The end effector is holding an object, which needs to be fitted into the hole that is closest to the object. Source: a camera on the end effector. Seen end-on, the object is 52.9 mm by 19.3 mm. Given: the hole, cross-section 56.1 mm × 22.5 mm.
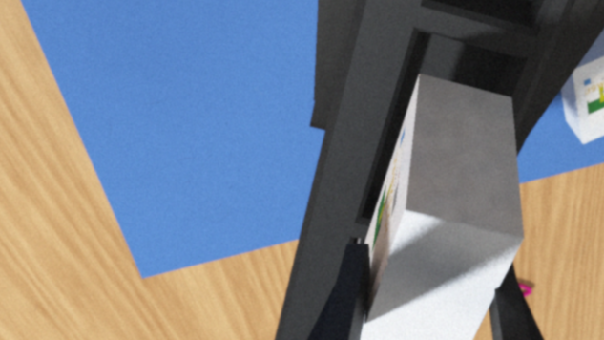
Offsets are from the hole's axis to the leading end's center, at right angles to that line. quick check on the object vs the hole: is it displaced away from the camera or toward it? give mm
away from the camera, 1.0 mm
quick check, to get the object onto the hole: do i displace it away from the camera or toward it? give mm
toward the camera, 1.0 mm
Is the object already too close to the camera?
No
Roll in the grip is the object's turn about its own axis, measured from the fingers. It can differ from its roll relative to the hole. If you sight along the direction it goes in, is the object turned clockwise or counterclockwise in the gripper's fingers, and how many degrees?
Clockwise, 16 degrees
